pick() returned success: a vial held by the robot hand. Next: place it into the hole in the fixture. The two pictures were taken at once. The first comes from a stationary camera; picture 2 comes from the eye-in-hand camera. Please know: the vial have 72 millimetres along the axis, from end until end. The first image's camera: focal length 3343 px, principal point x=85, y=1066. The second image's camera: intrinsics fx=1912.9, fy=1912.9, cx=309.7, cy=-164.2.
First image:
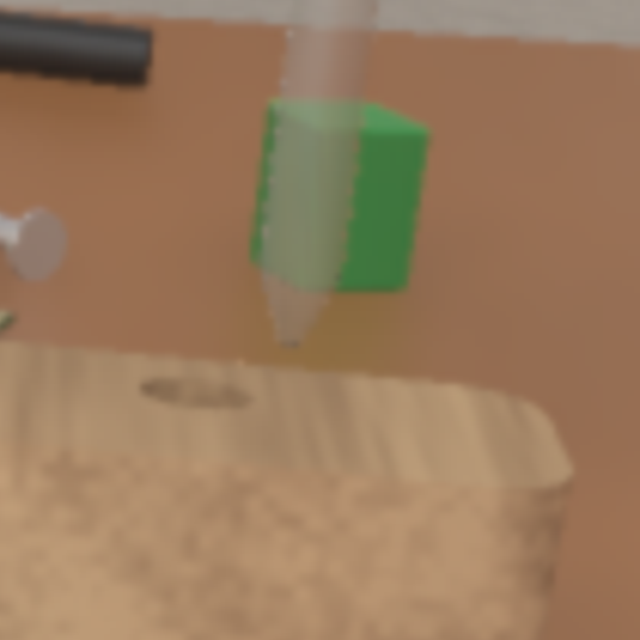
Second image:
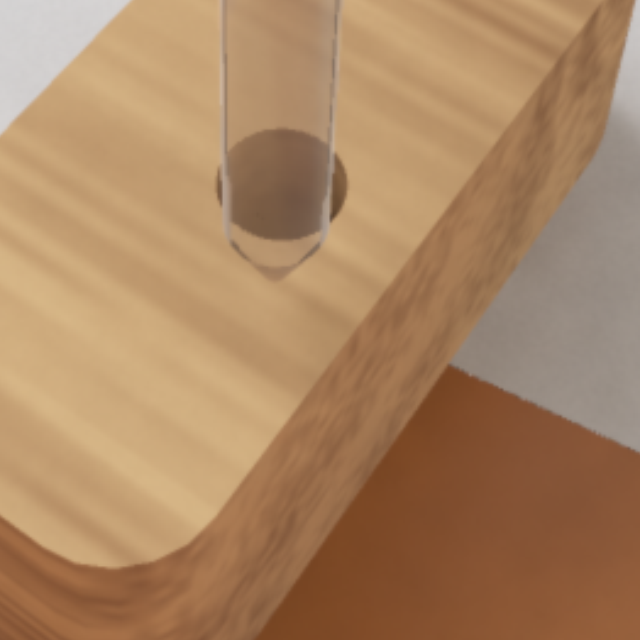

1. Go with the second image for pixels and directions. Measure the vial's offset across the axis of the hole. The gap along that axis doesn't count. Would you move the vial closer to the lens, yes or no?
No
